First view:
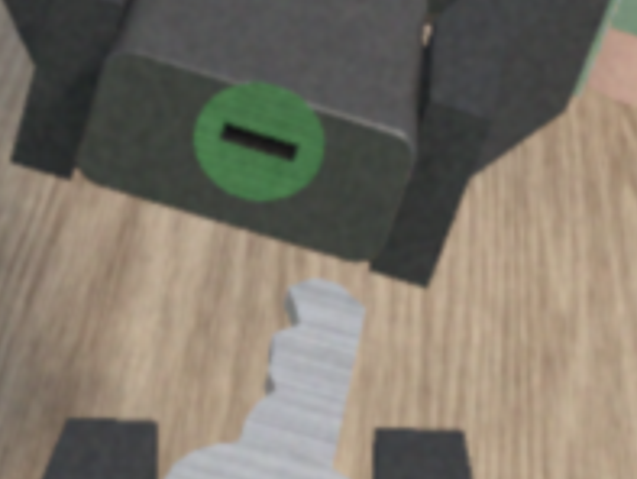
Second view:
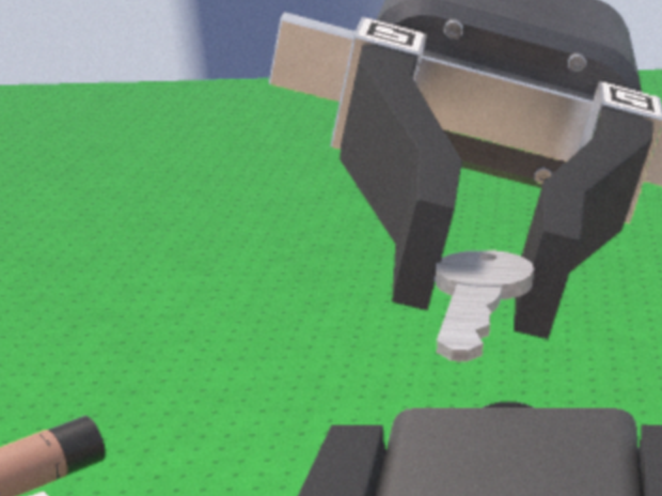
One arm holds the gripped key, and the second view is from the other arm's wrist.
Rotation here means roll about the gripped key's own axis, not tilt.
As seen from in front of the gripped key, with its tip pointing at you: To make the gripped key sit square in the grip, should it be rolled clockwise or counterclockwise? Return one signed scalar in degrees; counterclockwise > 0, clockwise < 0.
-13.0

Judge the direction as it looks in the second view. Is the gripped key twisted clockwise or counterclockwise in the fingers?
Counterclockwise

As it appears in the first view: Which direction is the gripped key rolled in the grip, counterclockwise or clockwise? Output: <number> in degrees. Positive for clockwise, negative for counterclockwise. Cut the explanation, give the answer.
13.0

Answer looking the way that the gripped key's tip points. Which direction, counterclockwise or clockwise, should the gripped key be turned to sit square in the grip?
Counterclockwise
